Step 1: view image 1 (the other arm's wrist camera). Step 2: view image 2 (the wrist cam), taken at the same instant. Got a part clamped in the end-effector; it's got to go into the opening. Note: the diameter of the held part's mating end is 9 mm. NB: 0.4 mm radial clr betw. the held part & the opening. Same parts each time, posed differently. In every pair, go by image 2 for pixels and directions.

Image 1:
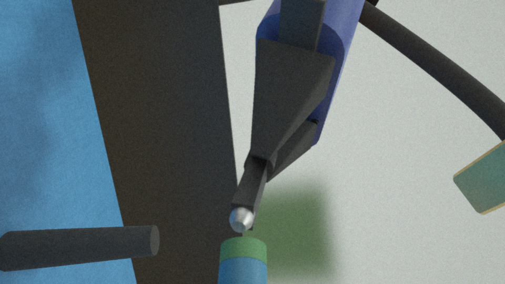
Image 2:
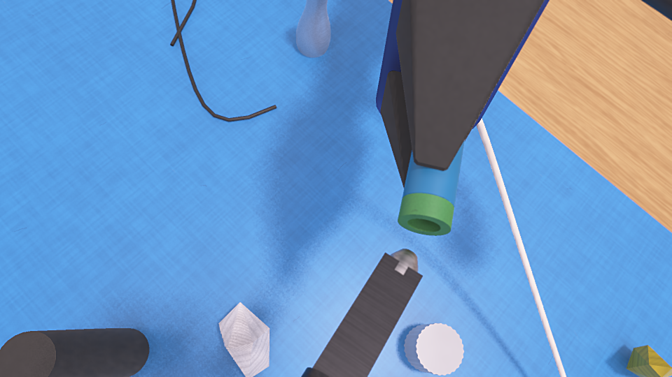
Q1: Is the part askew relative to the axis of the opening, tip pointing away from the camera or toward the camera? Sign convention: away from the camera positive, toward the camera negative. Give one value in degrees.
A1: 14
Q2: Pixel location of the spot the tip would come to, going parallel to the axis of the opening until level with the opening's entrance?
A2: (414, 225)
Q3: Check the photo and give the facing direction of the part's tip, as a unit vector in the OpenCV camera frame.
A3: [0.53, -0.67, 0.52]
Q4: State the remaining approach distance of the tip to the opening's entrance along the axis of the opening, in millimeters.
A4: 9.0 mm

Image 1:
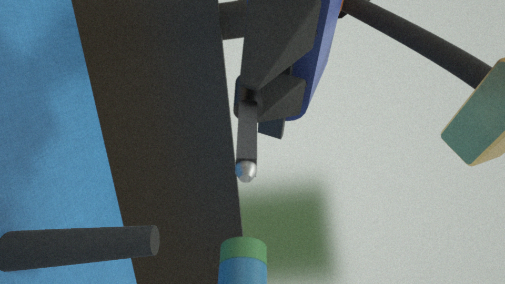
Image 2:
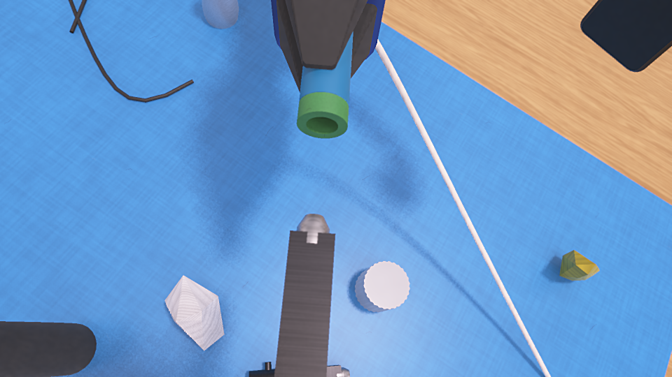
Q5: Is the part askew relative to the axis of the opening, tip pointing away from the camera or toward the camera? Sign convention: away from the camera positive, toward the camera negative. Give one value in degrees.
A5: 0
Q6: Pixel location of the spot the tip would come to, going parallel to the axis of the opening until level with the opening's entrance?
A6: (322, 125)
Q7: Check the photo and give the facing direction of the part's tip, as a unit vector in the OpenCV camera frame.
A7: [0.06, -0.92, 0.40]
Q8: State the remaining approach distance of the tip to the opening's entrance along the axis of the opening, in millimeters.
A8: 29.3 mm

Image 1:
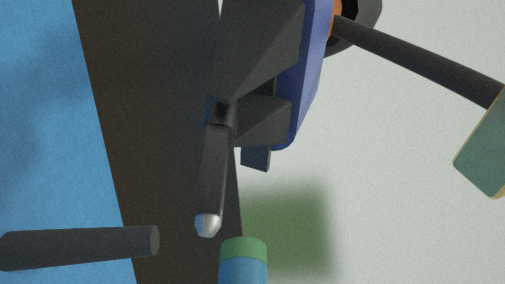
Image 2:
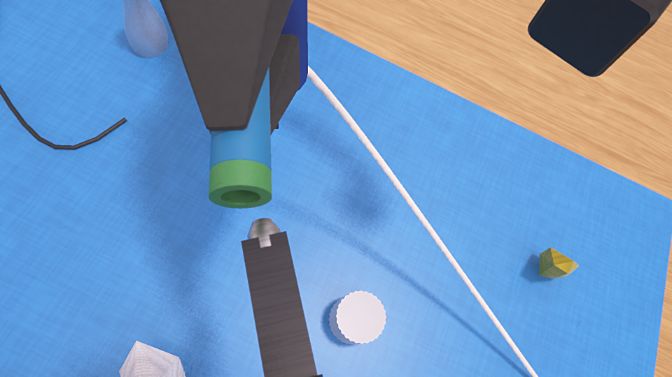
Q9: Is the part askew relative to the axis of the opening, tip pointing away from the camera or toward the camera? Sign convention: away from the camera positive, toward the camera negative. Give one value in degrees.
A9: 3
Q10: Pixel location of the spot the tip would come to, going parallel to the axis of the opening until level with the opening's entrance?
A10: (261, 213)
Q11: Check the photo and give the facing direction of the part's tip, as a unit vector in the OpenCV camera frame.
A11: [-0.25, -0.89, 0.40]
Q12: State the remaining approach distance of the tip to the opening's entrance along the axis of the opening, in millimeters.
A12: 2.3 mm
